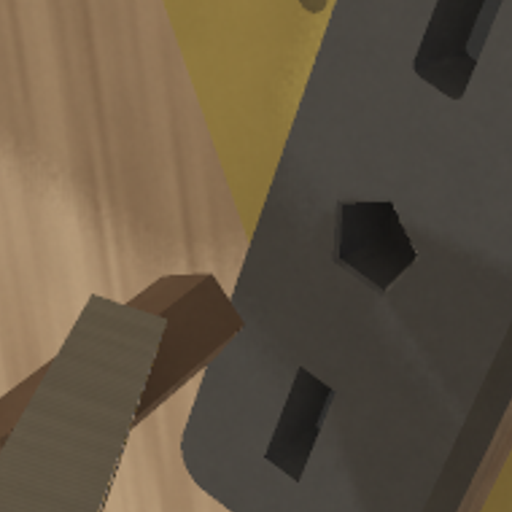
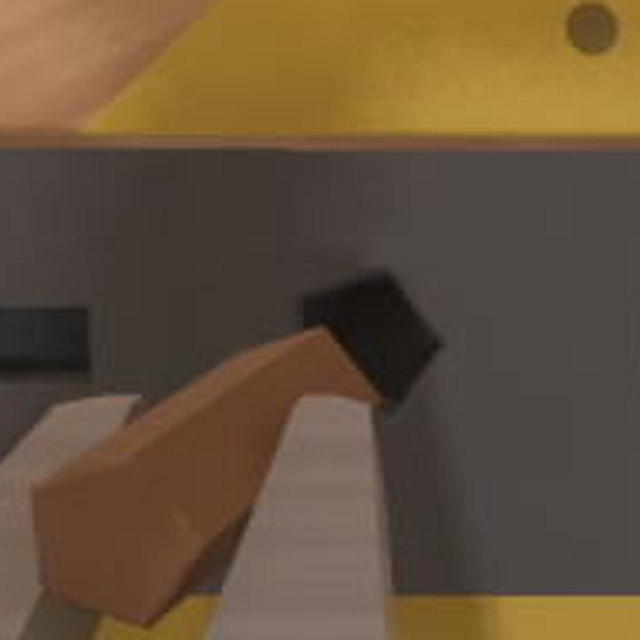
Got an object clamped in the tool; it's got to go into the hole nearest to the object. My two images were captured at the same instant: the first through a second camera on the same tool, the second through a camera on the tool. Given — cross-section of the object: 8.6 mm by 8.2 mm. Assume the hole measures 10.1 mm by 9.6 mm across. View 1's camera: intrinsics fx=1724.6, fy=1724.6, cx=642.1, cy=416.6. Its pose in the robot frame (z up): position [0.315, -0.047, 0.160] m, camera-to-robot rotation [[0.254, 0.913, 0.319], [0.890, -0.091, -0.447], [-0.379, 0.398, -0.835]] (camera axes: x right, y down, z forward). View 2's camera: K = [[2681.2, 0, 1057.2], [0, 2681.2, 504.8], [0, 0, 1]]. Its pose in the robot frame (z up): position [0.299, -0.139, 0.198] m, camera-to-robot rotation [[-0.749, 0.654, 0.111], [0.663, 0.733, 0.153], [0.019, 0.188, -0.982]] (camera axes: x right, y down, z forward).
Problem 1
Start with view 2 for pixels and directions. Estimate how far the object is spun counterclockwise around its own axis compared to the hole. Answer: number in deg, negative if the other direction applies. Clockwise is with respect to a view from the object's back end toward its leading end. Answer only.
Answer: 0
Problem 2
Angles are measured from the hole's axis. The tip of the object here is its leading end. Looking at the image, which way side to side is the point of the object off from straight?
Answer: Right
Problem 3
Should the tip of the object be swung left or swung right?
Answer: It should be swung left.
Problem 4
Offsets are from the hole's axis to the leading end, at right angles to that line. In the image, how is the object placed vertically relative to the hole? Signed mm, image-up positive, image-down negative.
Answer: -1.5 mm
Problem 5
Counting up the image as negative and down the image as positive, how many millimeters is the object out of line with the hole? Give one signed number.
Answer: +1.5 mm
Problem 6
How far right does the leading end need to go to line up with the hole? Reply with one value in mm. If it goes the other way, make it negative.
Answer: -3.9
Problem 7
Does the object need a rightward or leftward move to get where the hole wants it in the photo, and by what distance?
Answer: Leftward, 3.9 mm
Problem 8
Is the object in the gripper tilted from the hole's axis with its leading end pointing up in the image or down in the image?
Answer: up
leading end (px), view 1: [201, 310]
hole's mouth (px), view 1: [372, 243]
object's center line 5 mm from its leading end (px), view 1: [170, 336]
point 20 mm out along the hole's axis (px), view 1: [251, 300]
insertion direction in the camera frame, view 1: [0.44, -0.35, 0.82]
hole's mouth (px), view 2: [363, 345]
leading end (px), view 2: [306, 397]
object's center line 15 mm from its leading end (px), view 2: [218, 463]
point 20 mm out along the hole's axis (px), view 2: [286, 361]
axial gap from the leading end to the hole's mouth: 30.6 mm
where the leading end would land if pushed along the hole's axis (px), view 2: [421, 367]
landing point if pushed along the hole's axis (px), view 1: [395, 221]
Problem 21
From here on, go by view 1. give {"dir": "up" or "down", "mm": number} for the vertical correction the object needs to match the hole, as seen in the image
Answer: {"dir": "down", "mm": 1.1}
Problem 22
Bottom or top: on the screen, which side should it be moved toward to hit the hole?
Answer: bottom
